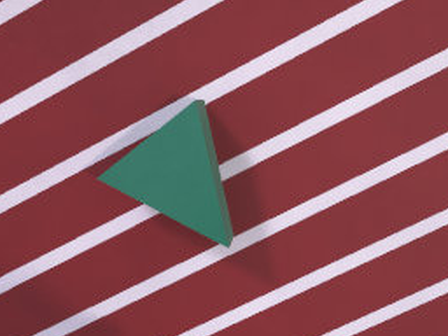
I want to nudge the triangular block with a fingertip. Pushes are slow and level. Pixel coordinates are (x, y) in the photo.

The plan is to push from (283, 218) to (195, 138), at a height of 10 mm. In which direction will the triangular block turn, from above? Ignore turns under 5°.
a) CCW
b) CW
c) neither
a
